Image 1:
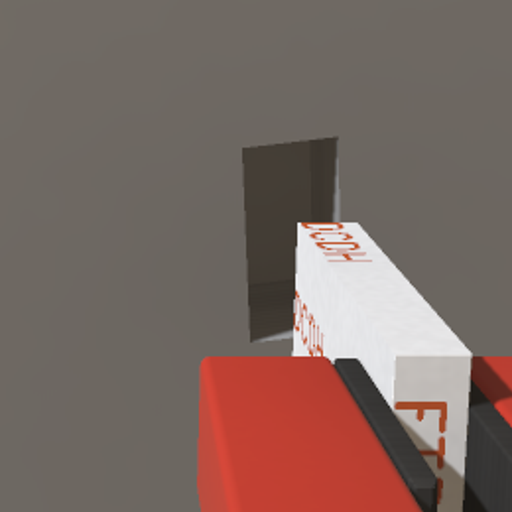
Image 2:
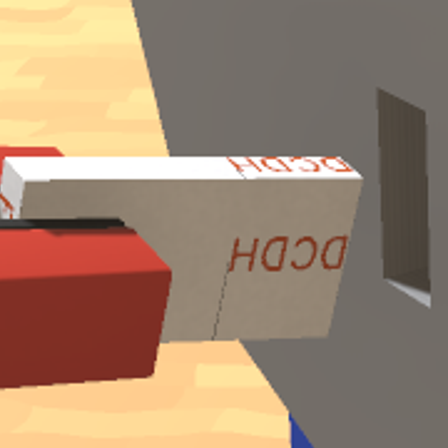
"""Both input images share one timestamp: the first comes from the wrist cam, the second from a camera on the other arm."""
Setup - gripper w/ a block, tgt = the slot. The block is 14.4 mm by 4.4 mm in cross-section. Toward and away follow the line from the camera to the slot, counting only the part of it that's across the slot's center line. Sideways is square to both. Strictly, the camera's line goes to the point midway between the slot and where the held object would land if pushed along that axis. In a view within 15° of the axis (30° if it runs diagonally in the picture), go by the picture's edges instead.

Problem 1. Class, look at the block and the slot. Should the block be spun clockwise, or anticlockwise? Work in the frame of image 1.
anticlockwise
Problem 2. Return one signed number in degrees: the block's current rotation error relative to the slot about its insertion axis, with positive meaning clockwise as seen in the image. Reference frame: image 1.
6
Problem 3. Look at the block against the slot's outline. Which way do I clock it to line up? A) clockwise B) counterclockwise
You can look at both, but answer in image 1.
B
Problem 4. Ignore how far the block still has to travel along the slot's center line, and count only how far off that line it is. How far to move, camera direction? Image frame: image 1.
2.4 mm toward the camera.
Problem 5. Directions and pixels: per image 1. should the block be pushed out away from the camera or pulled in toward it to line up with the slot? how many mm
pulled in toward the camera, 2.4 mm
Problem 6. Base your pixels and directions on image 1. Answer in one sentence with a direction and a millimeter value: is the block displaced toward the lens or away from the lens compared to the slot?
It is displaced 2.4 mm away from the lens.
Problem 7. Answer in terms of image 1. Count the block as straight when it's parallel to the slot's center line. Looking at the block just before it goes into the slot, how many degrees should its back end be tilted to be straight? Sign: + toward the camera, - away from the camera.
-13°
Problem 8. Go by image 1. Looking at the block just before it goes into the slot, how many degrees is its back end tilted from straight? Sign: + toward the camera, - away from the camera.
+13°
